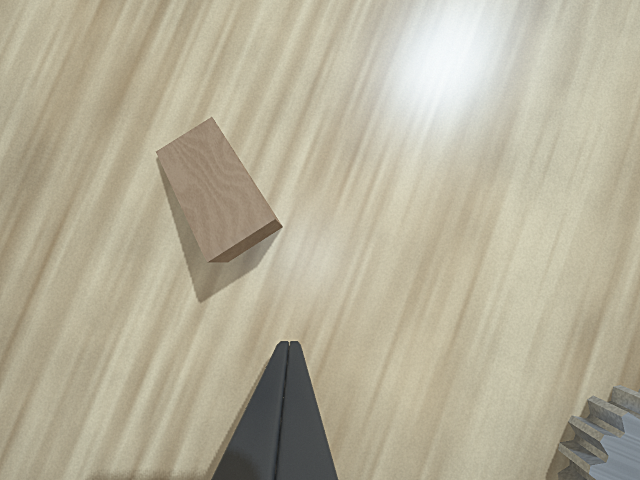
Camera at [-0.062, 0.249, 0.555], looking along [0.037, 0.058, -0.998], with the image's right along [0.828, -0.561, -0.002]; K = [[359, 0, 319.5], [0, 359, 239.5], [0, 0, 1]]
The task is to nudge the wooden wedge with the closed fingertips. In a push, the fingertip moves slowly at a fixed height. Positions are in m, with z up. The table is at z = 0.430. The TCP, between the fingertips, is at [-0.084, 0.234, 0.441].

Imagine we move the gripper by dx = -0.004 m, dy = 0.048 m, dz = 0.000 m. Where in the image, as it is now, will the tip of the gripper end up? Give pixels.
[195, 225]

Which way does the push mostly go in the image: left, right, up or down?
up

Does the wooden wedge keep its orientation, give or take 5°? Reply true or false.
false

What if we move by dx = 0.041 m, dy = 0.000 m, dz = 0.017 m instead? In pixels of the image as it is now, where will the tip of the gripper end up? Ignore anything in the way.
[410, 272]
